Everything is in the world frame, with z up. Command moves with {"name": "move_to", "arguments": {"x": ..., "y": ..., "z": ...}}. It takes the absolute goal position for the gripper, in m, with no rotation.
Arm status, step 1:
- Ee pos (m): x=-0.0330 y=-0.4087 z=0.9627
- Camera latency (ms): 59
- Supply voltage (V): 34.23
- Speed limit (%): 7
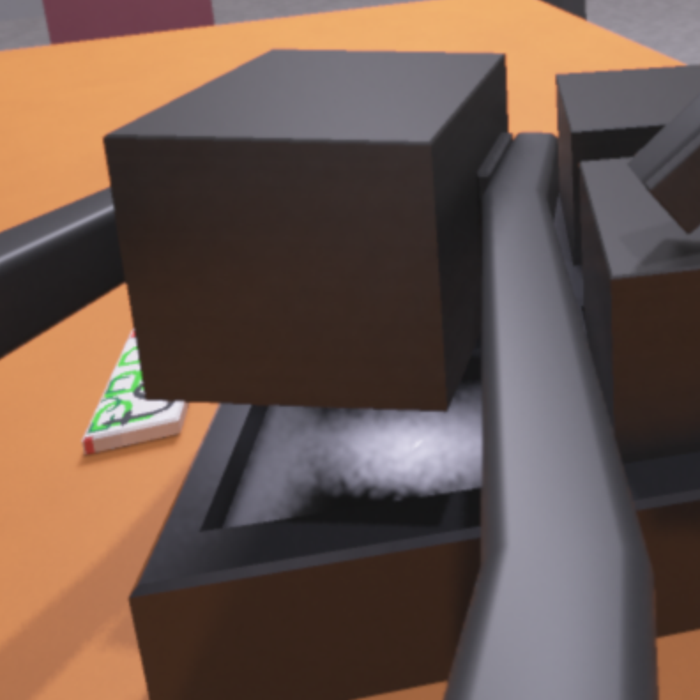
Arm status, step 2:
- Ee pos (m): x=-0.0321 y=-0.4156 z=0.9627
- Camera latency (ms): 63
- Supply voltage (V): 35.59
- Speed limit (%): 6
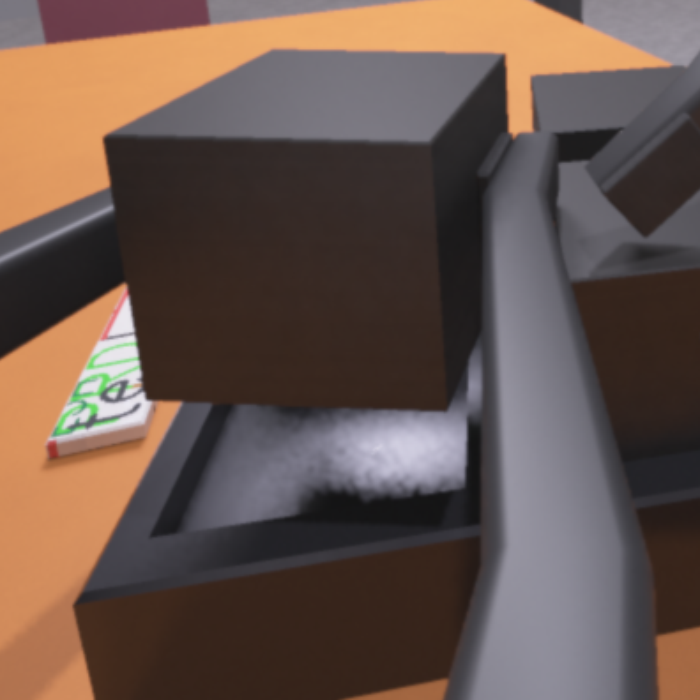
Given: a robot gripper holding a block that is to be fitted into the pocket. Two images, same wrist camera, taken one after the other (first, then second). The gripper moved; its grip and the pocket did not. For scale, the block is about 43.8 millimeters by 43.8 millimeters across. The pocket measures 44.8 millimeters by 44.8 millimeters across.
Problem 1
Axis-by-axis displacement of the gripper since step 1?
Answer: x=0.0009 y=-0.0069 z=0.0000
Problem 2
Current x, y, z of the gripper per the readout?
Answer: x=-0.0321 y=-0.4156 z=0.9627
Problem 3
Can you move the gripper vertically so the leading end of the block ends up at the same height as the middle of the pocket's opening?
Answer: {"name": "move_to", "arguments": {"x": -0.0321, "y": -0.4156, "z": 0.9428}}
